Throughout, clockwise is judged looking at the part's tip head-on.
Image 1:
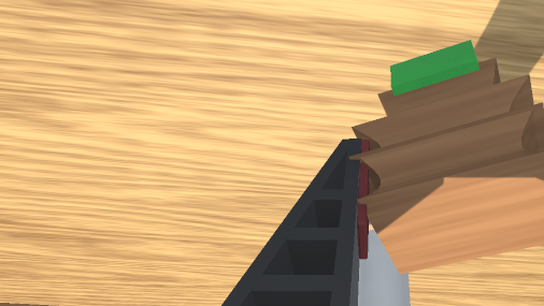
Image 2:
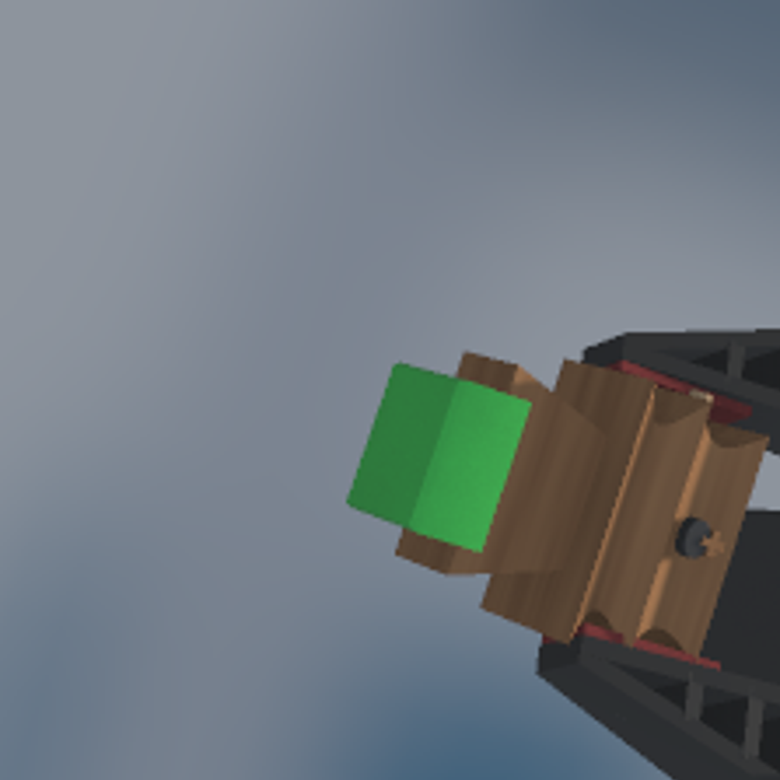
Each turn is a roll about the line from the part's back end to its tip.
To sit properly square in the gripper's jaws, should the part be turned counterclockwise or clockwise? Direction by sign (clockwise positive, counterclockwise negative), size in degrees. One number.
-20
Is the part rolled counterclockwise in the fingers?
no
